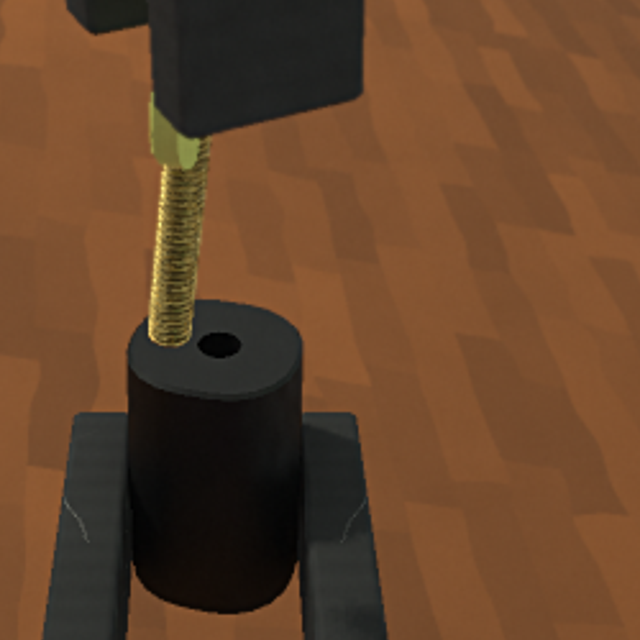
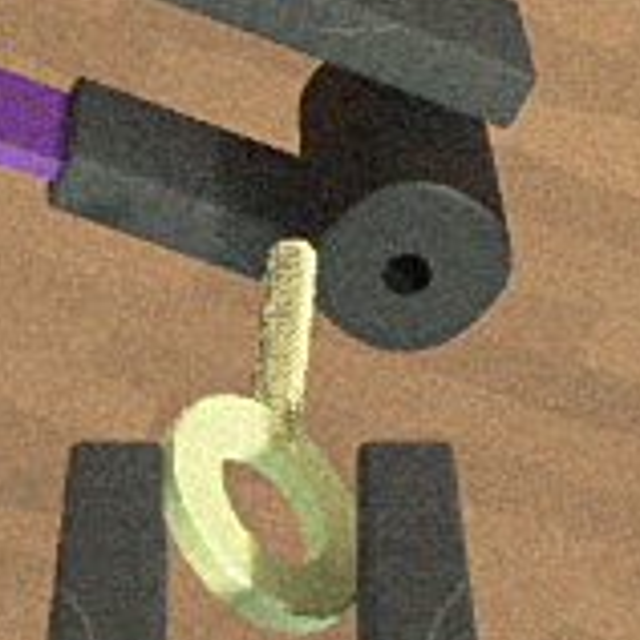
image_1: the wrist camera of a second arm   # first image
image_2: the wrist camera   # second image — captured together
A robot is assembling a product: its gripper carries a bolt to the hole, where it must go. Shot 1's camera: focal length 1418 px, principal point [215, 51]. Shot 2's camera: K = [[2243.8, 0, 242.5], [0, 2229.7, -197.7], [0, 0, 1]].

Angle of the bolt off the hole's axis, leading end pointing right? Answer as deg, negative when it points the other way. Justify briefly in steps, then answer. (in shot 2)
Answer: Leading end at [292, 257]
30 mm back along its center line: [261, 524]
If it were straight, that would be at [305, 507]
The difference has a component of 45.7 px left
At about 14.14 px/mm, that's 45.7 / 14.14 = 3.2 mm
Its rear end leans asin(3.2 / 30) = 6° that way, so its leading end points right
Final answer: 6
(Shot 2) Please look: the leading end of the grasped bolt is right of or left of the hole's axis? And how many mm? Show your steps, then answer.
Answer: Leading end at [292, 257], hole at [407, 274]
Gap along the axis ≈ 10.9 mm
Pushed straight in, it lands at [288, 183]
Its miss has a component of 109.4 px left
Scale that way ≈ 11.36 px/mm
Offset = 109.4 / 11.36 = 9.6 mm
Final answer: left, 9.6 mm
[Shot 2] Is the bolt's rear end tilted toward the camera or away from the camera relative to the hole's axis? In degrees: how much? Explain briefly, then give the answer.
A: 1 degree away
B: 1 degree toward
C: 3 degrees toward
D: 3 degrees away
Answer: Leading end at [292, 257]
30 mm back along its center line: [261, 524]
If it were straight, that would be at [305, 507]
The difference has a component of 15.7 px away from the camera
At about 11.04 px/mm, that's 15.7 / 11.04 = 1.4 mm
Its rear end leans asin(1.4 / 30) = 3° that way, so its leading end points toward the camera
Final answer: D
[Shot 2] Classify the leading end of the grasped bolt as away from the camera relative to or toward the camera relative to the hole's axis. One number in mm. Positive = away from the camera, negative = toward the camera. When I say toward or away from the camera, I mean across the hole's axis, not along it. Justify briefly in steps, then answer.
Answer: Shot 2: leading end at [292, 257], hole at [407, 274]
Shot 1: leading end at [169, 334], hole at [219, 344]
Let g be the gap along the axis, d the offset away from shot 2's camera, and s the offset to the right in shot 2
s ≈ -9.6 mm
In shot 2 it looks -2.5 mm out along the axis: 0.59 g + 0.81 d + 0.03 s = -2.5
In shot 1 it looks -4.6 mm across the axis (right is positive): 0.87 d - 0.49 s = -4.6
Solving: g = 10.9 mm, d = -10.7 mm
Final answer: -10.7
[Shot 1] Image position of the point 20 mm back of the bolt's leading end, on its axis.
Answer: [187, 148]
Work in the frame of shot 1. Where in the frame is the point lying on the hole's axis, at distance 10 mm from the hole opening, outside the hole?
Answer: [219, 262]
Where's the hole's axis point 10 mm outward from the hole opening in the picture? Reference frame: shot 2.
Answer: [416, 345]
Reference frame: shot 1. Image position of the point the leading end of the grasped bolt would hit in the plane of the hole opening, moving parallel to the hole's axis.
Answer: [170, 430]
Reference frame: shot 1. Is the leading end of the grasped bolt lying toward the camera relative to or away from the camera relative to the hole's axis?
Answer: toward
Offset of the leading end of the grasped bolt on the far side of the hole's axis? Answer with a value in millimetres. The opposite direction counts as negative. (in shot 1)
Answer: -13.6
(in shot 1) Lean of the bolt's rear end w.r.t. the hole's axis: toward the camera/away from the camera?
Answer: toward
